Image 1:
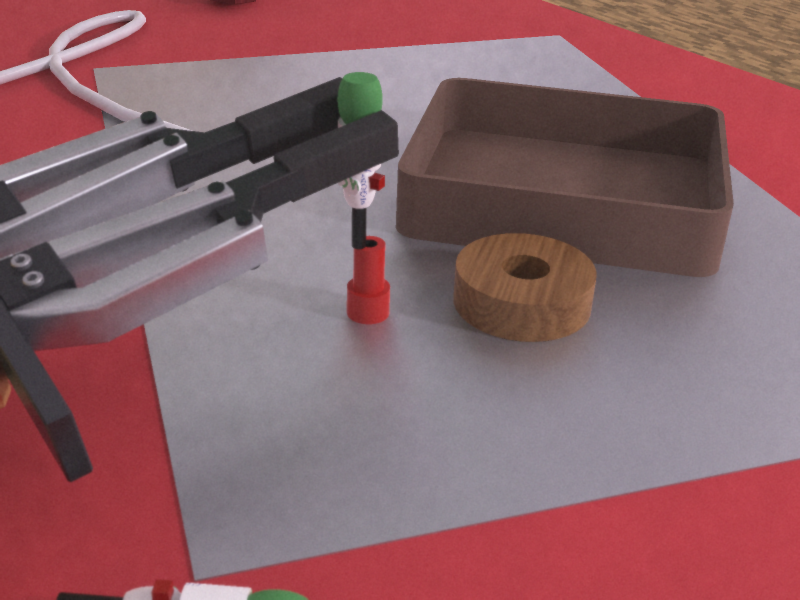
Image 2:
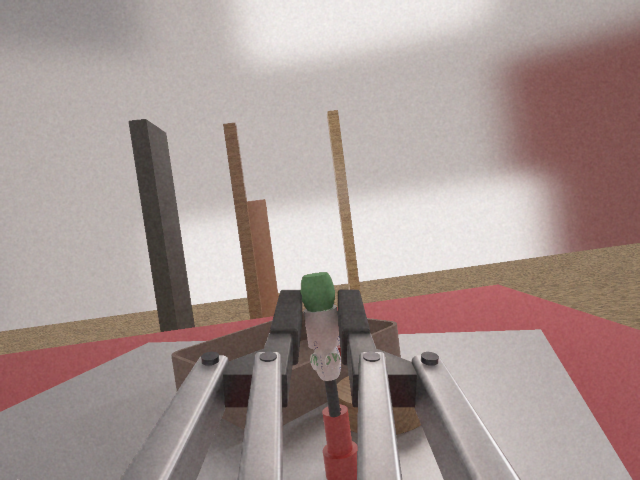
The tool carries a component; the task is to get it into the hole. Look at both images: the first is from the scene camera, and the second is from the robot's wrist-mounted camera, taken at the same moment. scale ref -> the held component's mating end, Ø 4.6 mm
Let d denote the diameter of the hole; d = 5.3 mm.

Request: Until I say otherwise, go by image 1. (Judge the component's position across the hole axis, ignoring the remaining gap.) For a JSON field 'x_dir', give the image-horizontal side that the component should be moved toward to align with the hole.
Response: right

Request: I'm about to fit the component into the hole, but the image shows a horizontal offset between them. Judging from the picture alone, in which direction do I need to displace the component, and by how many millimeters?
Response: Right, 3.4 mm.

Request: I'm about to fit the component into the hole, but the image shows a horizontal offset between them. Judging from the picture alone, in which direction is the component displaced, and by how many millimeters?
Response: Left, 3.4 mm.

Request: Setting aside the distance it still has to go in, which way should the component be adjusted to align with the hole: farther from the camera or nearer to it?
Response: Farther
